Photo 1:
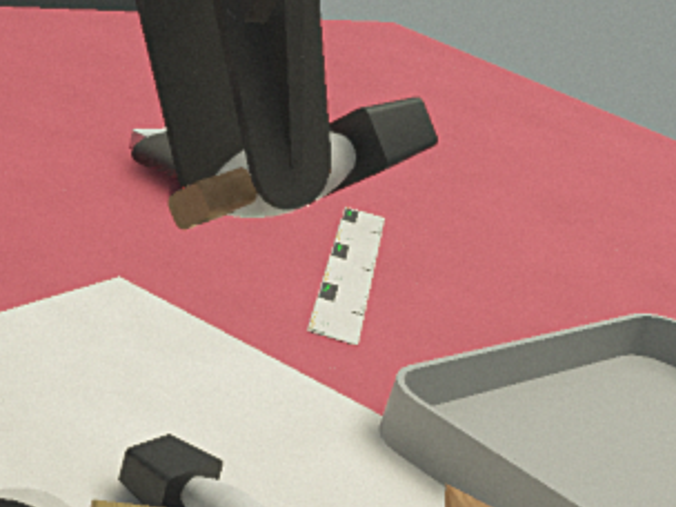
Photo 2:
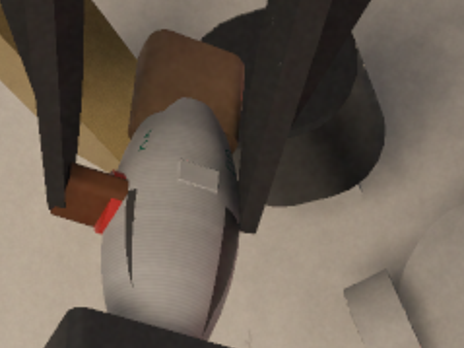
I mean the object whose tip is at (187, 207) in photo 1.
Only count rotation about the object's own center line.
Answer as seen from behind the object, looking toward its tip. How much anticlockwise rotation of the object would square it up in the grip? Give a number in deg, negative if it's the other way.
+17
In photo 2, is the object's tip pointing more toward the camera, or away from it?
Away
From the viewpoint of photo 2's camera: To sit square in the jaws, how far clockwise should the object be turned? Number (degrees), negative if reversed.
-17
